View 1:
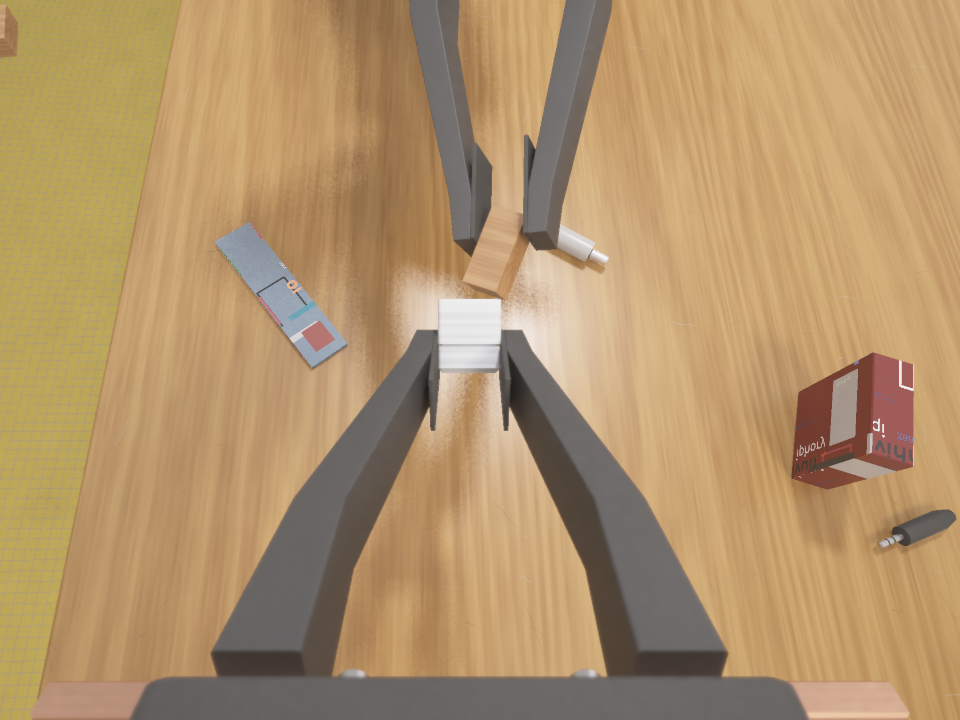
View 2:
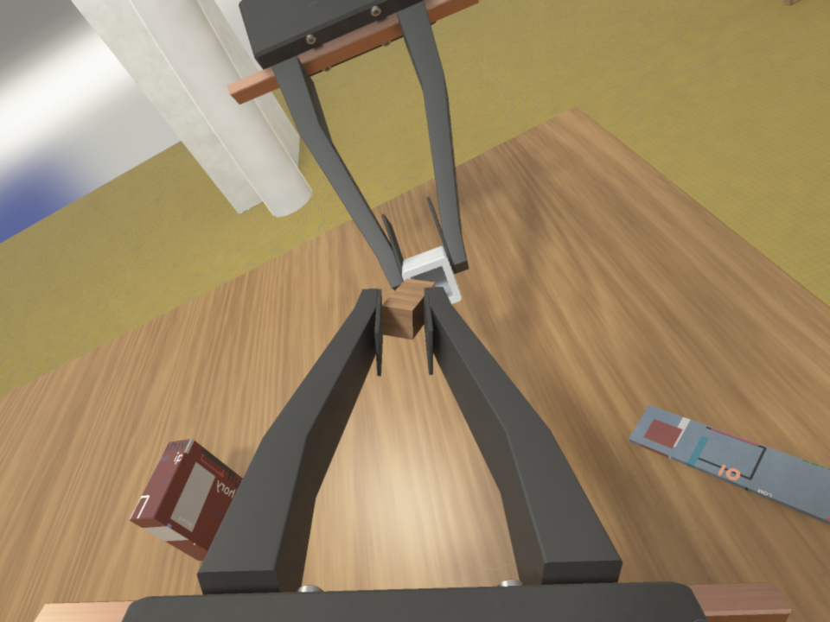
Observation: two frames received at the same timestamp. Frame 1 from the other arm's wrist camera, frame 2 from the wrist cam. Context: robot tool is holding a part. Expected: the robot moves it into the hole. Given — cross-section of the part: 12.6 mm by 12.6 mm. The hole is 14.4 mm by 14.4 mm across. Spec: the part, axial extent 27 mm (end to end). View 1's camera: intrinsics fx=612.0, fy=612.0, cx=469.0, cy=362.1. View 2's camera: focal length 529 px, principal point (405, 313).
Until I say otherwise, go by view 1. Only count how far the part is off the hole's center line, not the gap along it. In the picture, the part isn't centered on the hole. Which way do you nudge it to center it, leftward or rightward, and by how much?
Leftward, 5.2 mm

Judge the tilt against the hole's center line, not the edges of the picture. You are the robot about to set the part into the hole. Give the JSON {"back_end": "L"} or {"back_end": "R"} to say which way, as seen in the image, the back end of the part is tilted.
{"back_end": "R"}

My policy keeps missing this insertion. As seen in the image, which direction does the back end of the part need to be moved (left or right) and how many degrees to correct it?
Left, 22 degrees
